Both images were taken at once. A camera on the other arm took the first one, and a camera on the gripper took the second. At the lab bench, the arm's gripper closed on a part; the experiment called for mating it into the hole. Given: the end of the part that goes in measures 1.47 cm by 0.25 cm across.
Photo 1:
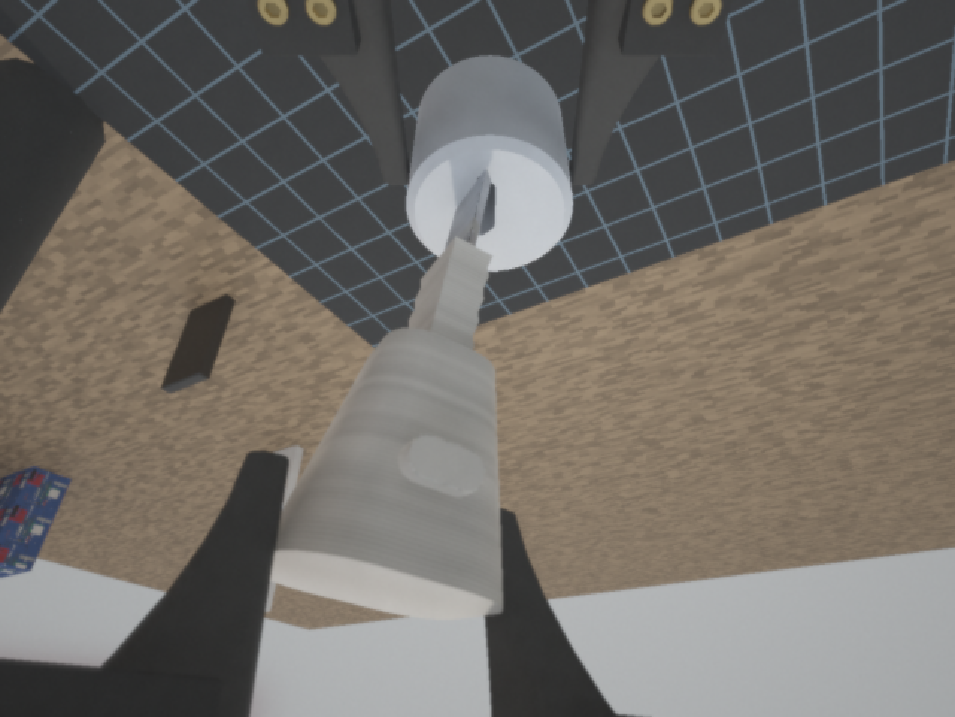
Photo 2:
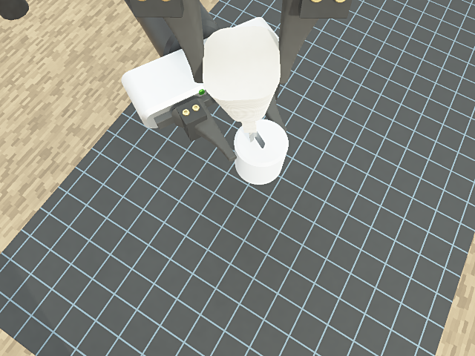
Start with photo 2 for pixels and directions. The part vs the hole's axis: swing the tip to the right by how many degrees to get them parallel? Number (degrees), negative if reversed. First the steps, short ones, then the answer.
Tip at (252, 133)
50 mm back along its center line: (246, 100)
If it were straight, that would be at (255, 86)
The difference has a component of 7.1 px to the left
At about 1.82 px/mm, that's 7.1 / 1.82 = 3.9 mm
Its tail end leans asin(3.9 / 50) = 4° that way, so its tip points to the right
Answer: -4
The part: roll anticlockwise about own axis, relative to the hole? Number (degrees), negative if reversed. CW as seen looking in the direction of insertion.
-29
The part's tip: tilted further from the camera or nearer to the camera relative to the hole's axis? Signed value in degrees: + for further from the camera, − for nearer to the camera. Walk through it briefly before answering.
If it were straight, the part would be seen about 31° from end-on
It's seen about 21° from end-on
Its tail end leans 31 - 21 = 10° nearer to the camera, so its tip points further from the camera
Answer: +10
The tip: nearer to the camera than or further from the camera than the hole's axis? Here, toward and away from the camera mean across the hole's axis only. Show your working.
Photo 2: tip at (252, 133), hole at (258, 138)
Photo 1: tip at (475, 191), hole at (486, 207)
Let g be the gap along the axis, d the offset away from photo 2's camera, and s the offset to the right in photo 2
s ≈ -5.0 mm
In photo 2 it looks 3.2 mm out along the axis: 0.5 g + 0.87 d + 0.02 s = 3.2
In photo 1 it looks -3.3 mm out along the axis: 0.62 g - 0.64 d + 0.46 s = -3.3
Solving: g = 1.4 mm, d = 3.0 mm
Answer: further
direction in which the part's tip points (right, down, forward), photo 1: [0.17, -0.84, 0.52]
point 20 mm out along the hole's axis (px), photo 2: (260, 123)
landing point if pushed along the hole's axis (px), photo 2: (252, 134)
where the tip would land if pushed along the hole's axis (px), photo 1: (475, 187)
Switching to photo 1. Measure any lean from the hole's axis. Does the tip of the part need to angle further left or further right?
Further left
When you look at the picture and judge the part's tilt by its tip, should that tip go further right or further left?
The tip should go further left.
